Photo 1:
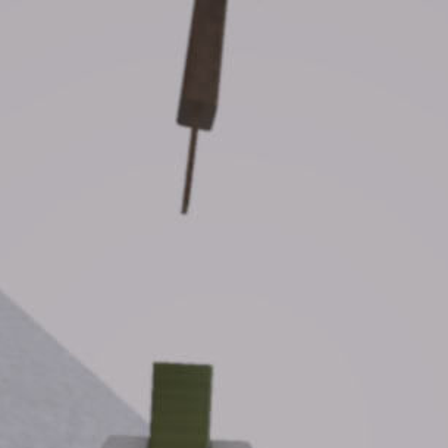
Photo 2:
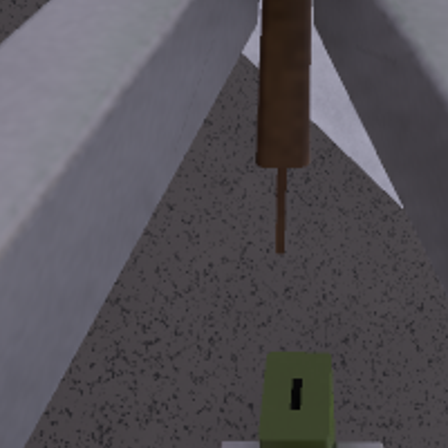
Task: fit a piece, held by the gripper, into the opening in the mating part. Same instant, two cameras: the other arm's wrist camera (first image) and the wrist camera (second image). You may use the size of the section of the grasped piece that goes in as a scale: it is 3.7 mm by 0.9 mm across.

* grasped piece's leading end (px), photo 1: (184, 209)
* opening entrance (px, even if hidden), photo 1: (182, 368)
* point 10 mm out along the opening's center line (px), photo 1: (186, 299)
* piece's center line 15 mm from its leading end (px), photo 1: (196, 109)
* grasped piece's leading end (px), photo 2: (280, 241)
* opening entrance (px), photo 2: (296, 394)
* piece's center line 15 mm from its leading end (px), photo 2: (282, 135)
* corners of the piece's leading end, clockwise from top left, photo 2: (275, 228), (283, 227), (284, 254), (276, 254)
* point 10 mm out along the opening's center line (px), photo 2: (292, 336)
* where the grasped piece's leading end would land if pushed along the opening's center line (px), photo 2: (290, 382)
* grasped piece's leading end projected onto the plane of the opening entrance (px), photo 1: (177, 369)

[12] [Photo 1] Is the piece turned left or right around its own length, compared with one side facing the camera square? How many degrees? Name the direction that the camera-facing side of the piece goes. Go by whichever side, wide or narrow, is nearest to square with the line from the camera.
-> Hard to tell from this view: somewhere between 7° left and 20° right. I'd look again from closer, or from another side.

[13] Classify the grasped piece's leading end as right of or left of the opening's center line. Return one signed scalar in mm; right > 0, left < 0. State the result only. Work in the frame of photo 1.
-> -0.8

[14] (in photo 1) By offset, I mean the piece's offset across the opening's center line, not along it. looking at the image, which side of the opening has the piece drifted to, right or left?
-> left

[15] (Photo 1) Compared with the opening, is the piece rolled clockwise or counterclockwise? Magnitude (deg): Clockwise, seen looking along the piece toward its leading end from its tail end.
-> 5° counterclockwise

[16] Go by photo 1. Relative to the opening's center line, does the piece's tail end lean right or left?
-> right

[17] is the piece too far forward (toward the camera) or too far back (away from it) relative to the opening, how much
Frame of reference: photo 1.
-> too far back, 1.4 mm

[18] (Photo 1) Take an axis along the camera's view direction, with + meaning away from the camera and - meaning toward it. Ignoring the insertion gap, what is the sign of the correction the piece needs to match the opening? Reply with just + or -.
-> -

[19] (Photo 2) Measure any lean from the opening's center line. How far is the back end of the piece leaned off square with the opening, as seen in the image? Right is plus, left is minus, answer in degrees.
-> 4°

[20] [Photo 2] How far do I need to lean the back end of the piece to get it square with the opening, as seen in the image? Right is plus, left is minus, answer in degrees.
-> -4°
